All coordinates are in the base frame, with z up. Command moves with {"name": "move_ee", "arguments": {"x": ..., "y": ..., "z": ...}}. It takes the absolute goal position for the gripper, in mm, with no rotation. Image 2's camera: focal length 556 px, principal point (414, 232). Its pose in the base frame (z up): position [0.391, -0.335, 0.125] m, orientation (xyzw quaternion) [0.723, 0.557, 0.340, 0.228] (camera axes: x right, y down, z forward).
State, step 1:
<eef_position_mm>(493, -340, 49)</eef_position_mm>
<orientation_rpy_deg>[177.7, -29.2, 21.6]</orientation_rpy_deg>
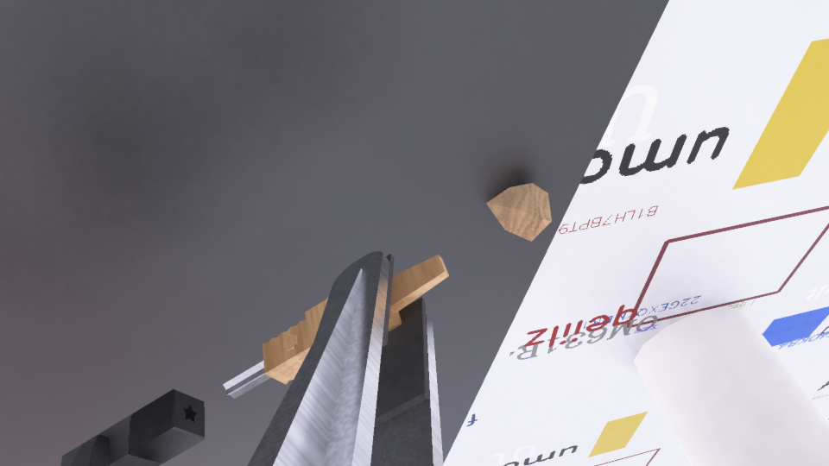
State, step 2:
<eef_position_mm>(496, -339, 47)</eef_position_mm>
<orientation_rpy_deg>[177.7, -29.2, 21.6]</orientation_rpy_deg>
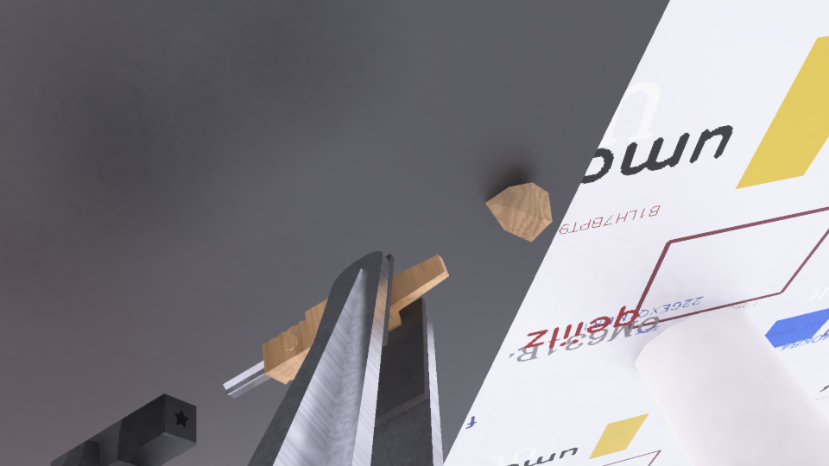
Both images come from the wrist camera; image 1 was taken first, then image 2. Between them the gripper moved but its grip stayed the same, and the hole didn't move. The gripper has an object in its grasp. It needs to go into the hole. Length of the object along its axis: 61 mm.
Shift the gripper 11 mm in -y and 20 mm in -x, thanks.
{"name": "move_ee", "arguments": {"x": 476, "y": -350, "z": 47}}

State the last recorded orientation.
[177.7, -29.2, 21.6]

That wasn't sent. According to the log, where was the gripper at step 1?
(493, -340, 49)

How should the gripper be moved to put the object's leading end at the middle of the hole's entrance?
{"name": "move_ee", "arguments": {"x": 502, "y": -353, "z": 47}}
